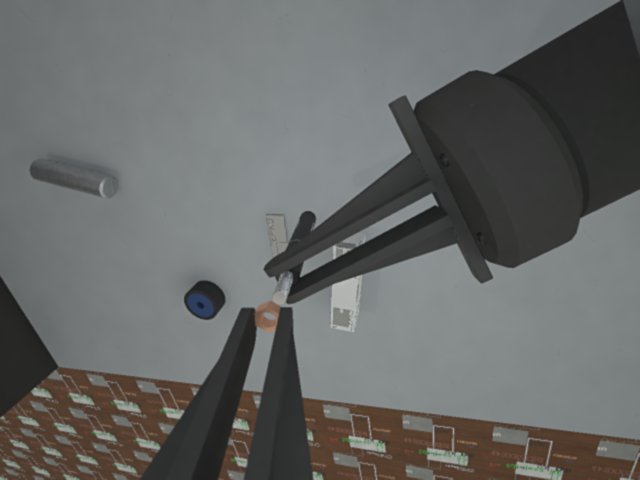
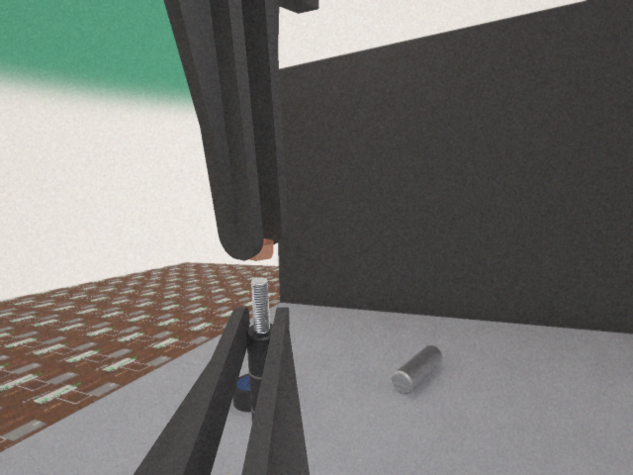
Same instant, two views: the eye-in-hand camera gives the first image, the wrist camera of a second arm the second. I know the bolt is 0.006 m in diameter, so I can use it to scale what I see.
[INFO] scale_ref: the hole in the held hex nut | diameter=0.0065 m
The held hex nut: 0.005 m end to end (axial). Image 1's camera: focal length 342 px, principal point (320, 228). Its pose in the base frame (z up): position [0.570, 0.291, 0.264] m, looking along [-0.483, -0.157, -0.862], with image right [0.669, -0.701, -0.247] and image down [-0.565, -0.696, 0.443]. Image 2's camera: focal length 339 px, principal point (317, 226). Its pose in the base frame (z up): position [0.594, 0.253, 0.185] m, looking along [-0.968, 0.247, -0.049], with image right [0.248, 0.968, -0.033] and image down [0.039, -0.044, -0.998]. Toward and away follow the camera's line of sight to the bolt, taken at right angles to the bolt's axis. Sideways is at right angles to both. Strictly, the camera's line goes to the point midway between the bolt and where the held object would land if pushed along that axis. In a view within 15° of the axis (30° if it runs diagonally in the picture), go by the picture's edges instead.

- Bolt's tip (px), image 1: (279, 298)
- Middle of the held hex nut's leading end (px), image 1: (271, 312)
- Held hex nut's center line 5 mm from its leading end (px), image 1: (267, 320)
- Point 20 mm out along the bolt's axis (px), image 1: (268, 328)
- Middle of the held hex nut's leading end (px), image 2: (258, 256)
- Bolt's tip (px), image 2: (259, 280)
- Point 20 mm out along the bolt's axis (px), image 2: (256, 225)
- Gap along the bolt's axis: 8.4 mm
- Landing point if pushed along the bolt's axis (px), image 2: (259, 278)
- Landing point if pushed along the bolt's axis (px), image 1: (275, 301)
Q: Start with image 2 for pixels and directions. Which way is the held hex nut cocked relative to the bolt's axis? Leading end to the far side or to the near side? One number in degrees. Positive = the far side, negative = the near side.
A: -2
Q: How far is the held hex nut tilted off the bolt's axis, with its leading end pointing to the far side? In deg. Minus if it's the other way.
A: -2
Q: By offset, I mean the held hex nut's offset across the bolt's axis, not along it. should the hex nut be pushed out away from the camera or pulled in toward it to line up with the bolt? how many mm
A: pulled in toward the camera, 1.9 mm
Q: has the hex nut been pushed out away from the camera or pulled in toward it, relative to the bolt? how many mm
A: pushed out away from the camera, 1.9 mm
